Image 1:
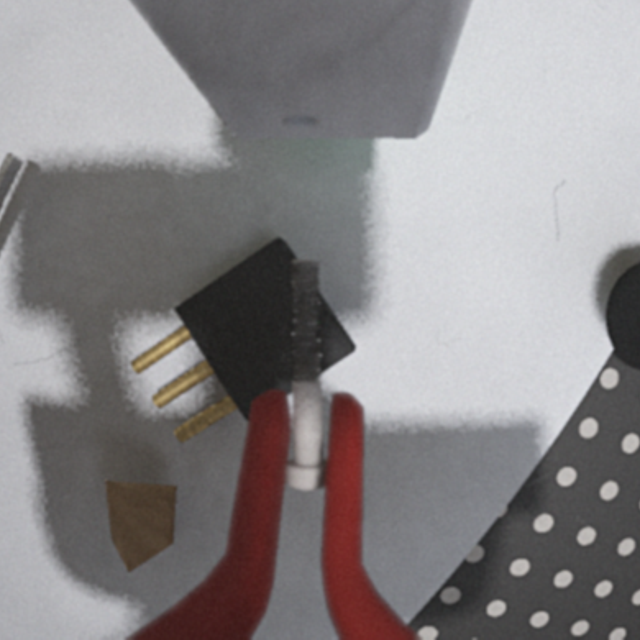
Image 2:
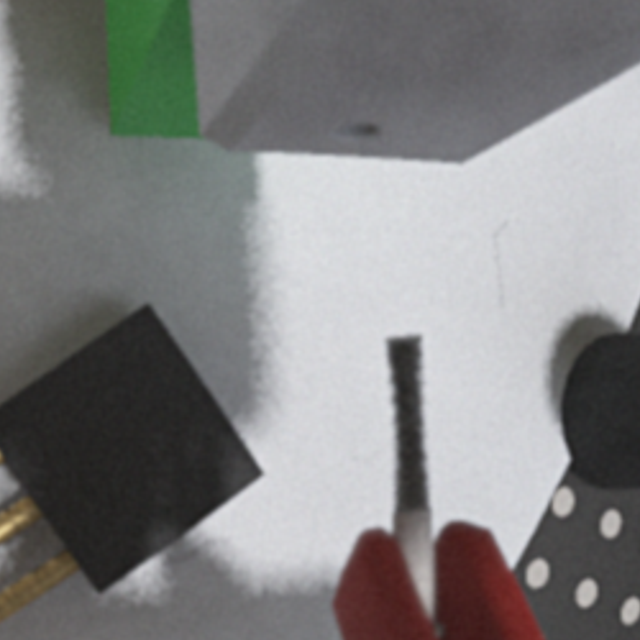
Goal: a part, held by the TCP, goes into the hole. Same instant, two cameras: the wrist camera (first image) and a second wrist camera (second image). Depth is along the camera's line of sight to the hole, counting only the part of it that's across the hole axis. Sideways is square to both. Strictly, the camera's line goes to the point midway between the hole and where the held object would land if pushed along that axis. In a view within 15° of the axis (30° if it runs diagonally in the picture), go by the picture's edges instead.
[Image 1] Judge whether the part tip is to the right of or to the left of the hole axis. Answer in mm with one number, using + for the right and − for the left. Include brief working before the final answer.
Tip at [305, 261], hole at [301, 122]
Gap along the axis ≈ 15.5 mm
Pushed straight in, it lands at [310, 114]
Its miss has a component of 8.8 px to the right
Scale that way ≈ 9.25 px/mm
Offset = 8.8 / 9.25 = 1.0 mm
=> 1.0
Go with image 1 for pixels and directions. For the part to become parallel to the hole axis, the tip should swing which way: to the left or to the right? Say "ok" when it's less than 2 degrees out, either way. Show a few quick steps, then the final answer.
Tip at [305, 261]
20 mm back along its center line: [309, 459]
If it were straight, that would be at [304, 457]
The difference has a component of 4.3 px to the right
At about 9.96 px/mm, that's 4.3 / 9.96 = 0.4 mm
Its back end leans asin(0.4 / 20) = 1° that way, so its tip points to the left
=> ok
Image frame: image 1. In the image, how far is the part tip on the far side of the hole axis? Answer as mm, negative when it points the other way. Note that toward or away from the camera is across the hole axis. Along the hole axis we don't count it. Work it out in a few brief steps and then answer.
Image 1: tip at [305, 261], hole at [301, 122]
Image 2: tip at [403, 336], hole at [357, 133]
Let g be the gap along the axis, d the offset away from image 1's camera, and s the offset to the right in image 1
s ≈ 0.9 mm
In image 1 it looks 13.8 mm out along the axis: 0.95 g + 0.32 d = 13.8
In image 2 it looks 2.3 mm across the axis (right is positive): -0.54 d + 0.84 s = 2.3
Solving: g = 15.5 mm, d = -2.9 mm
=> -2.9
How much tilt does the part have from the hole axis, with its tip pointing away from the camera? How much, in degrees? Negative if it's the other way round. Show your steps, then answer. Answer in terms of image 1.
Tip at [305, 261]
20 mm back along its center line: [309, 459]
If it were straight, that would be at [304, 457]
The difference has a component of 2.5 px nearer to the camera
At about 2.67 px/mm, that's 2.5 / 2.67 = 0.9 mm
Its back end leans asin(0.9 / 20) = 3° that way, so its tip points further from the camera
=> 3
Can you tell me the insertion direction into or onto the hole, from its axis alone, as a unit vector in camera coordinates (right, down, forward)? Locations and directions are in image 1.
[0.01, -0.99, 0.14]
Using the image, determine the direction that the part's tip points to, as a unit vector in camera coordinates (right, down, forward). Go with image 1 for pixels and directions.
[-0.02, -0.98, 0.18]
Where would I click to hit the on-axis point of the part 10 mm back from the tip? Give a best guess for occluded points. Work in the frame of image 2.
[411, 480]
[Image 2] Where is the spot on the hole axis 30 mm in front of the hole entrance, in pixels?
[372, 541]
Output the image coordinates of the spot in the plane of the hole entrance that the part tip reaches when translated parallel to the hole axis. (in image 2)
[387, 123]
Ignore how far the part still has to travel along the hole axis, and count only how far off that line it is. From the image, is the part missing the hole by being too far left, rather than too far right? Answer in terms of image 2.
No
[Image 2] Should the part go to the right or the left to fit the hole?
It should go to the left.
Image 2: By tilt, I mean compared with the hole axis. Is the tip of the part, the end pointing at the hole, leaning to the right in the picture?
No
